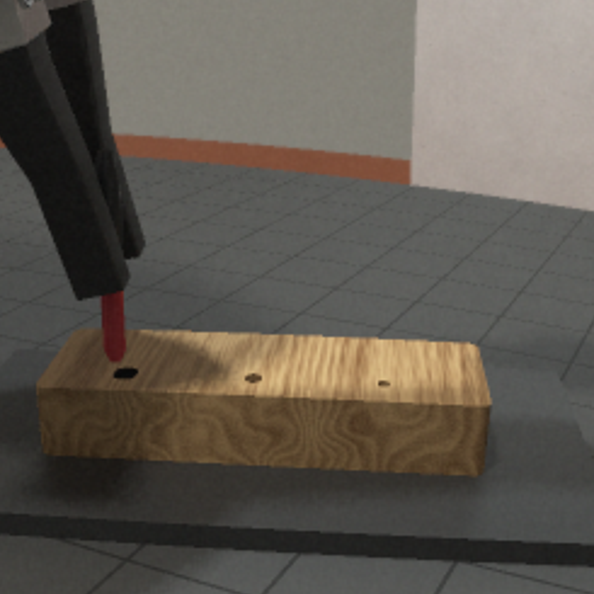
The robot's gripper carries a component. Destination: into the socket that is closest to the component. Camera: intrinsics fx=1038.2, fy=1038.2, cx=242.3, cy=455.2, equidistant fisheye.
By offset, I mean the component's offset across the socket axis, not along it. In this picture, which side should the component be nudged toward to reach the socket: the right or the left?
It should be nudged toward the right.
